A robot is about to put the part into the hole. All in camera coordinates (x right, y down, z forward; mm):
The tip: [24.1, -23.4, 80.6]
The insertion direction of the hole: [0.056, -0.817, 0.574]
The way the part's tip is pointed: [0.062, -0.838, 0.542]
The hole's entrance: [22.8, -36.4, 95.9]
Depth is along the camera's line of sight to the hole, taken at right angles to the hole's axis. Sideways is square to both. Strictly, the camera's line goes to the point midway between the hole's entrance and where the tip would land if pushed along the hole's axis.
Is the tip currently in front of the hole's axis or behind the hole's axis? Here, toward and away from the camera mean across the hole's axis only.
In front
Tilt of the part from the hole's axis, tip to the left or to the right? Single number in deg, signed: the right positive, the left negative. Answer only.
1
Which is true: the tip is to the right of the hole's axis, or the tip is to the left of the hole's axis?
Right
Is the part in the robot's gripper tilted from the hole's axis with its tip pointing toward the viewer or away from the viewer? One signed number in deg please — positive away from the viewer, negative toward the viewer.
-2
